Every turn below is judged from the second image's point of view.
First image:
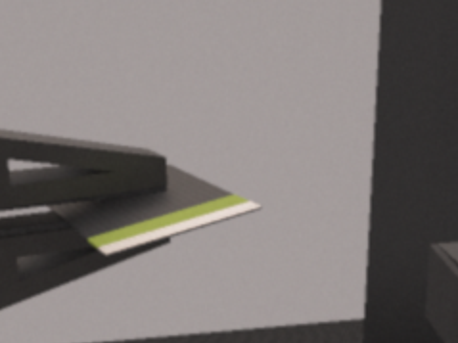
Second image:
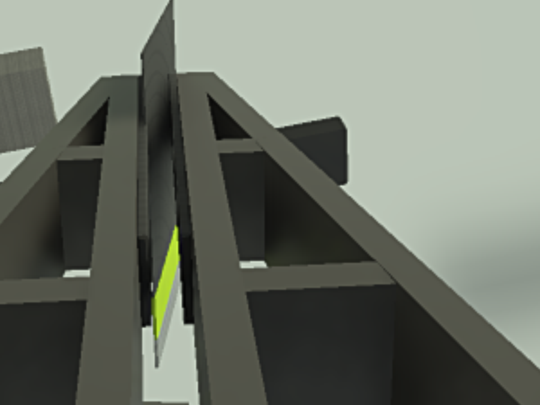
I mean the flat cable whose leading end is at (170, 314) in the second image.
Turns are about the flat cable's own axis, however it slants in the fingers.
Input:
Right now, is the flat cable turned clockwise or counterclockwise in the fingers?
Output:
Clockwise

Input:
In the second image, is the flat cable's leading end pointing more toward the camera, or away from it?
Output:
Away
